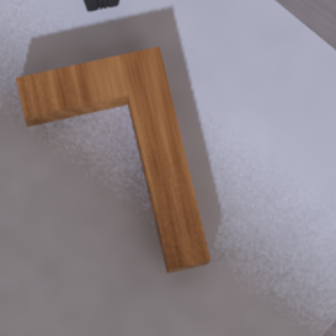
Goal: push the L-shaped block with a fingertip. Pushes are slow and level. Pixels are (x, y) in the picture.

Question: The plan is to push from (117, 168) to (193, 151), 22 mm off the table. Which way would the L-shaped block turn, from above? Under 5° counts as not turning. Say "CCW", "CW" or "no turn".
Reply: CCW

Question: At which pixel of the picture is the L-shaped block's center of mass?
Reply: (133, 137)
